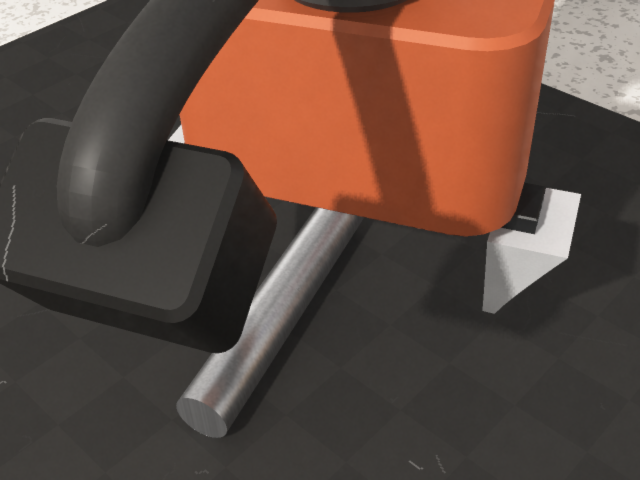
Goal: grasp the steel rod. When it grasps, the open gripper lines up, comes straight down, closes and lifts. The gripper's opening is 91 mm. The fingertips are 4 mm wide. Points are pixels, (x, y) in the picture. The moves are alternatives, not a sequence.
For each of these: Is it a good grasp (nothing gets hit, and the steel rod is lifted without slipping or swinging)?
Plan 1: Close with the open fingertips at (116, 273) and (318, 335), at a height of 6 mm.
Yes.
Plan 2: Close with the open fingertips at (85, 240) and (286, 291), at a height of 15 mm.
No.
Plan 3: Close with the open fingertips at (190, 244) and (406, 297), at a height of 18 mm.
No.
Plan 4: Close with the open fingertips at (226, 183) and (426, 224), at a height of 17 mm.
No.
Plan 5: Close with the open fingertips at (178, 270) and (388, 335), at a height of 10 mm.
Yes.
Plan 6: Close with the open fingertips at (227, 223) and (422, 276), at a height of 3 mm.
Yes.
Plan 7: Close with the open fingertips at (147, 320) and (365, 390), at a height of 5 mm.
Yes.
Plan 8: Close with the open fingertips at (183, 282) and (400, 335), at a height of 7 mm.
Yes.
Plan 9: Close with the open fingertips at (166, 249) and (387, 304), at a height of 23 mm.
No.
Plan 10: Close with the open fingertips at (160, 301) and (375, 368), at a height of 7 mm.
Yes.
